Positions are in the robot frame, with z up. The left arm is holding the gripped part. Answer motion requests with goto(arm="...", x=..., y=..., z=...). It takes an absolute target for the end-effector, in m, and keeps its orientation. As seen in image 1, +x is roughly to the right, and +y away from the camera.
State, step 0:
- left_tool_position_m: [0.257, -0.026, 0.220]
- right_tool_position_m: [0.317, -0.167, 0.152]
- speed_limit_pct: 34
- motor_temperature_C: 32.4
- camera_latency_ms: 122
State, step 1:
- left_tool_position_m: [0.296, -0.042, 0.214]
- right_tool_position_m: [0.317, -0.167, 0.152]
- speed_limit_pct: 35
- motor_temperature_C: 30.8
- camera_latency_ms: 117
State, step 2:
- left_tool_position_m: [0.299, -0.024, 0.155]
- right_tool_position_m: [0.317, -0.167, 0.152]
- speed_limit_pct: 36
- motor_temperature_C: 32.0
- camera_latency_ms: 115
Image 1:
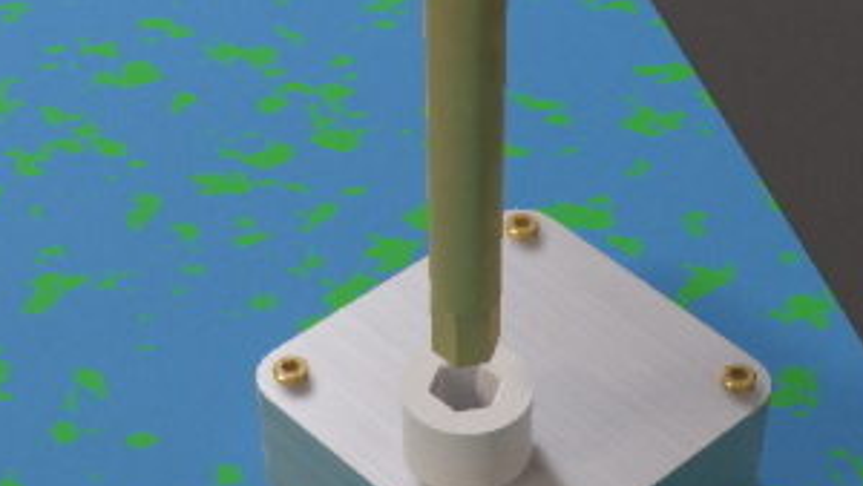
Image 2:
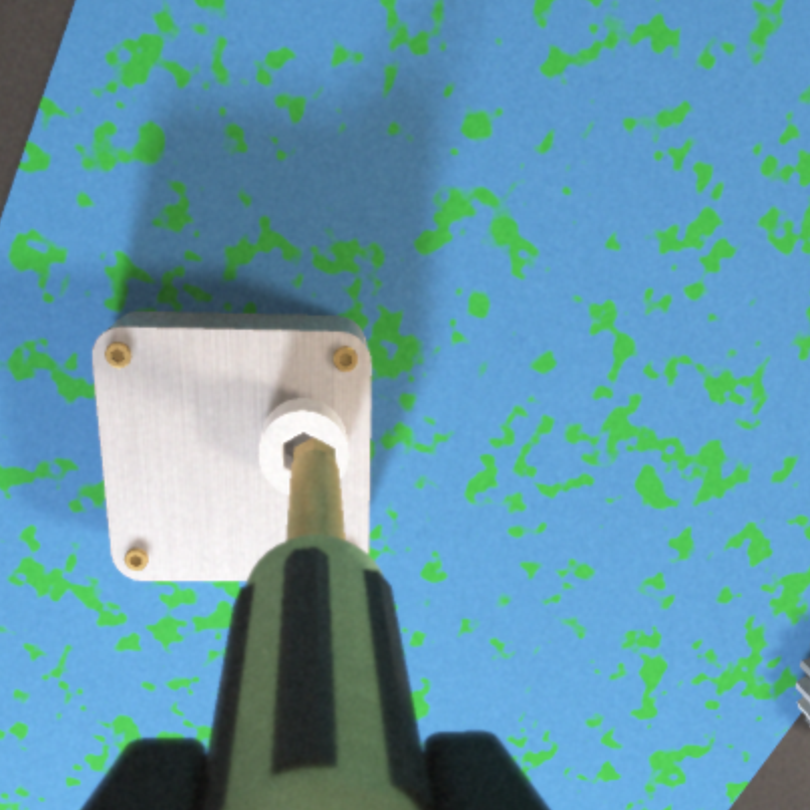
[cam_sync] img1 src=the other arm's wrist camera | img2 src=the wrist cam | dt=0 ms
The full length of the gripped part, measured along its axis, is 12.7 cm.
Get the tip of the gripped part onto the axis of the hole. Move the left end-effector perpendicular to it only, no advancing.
goto(arm="left", x=0.299, y=-0.021, z=0.155)

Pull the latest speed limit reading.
36%

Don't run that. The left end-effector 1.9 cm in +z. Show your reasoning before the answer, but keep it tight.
Now at [0.299, -0.024, 0.155]
Move by [0.000, 0.000, 0.019]
x: 0.299 + 0.000 = 0.299
y: -0.024 + 0.000 = -0.024
z: 0.155 + 0.019 = 0.174
Final answer: goto(arm="left", x=0.299, y=-0.024, z=0.174)

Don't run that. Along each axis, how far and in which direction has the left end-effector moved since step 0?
[0.042, 0.002, -0.065]
